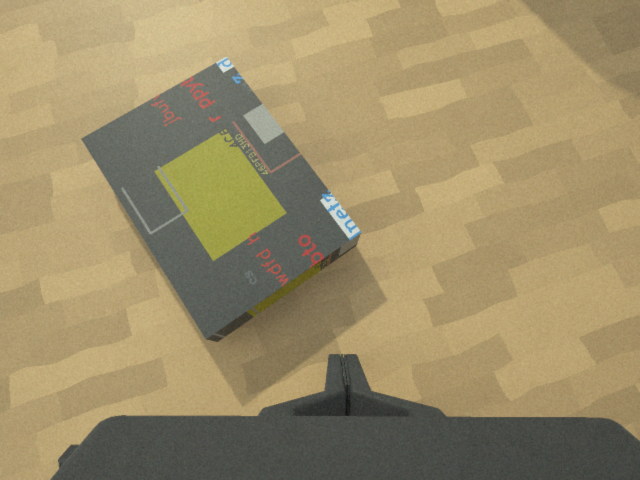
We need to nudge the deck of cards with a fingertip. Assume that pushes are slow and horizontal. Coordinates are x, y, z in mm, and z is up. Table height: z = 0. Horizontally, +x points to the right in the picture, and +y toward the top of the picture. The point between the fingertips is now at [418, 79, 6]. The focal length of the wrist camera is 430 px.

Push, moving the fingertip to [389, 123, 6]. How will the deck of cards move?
It slides along with almost no turn.
